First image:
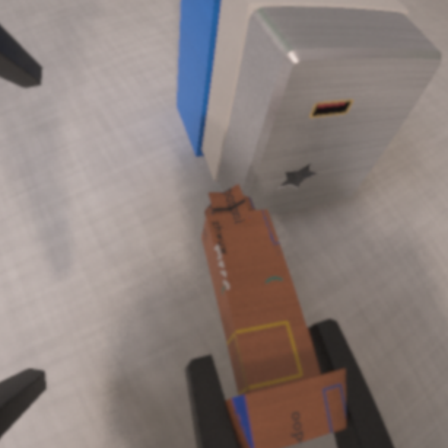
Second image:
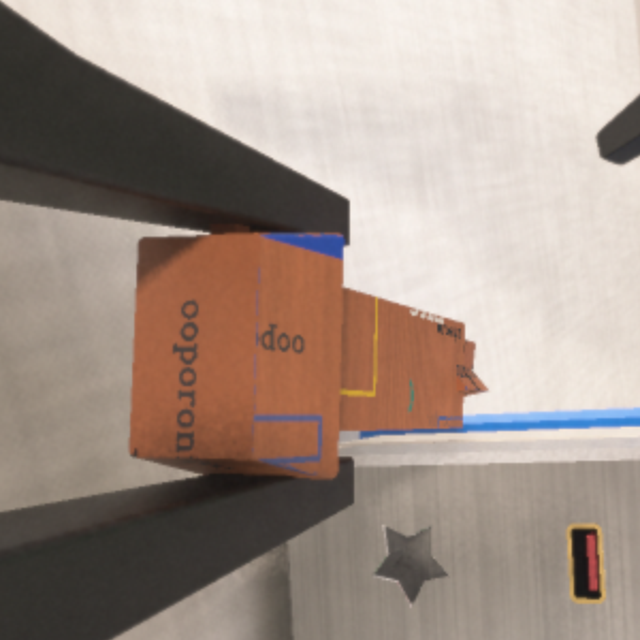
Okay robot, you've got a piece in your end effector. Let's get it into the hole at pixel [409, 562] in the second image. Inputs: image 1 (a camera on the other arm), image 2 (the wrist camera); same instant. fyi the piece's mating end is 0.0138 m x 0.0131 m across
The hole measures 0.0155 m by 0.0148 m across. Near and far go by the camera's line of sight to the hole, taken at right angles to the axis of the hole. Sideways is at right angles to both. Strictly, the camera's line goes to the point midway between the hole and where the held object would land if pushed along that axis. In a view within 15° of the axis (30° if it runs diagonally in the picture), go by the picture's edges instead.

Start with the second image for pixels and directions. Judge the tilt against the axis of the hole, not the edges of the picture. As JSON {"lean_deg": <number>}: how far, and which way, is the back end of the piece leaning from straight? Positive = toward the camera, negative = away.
{"lean_deg": 6}
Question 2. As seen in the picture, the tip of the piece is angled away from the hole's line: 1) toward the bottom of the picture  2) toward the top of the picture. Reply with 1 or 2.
1
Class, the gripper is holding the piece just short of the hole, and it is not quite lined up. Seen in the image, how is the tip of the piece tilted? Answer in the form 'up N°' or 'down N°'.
down 3°
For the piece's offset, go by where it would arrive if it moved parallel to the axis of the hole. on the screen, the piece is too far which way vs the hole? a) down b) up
b
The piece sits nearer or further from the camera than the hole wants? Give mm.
Nearer, 25 mm.
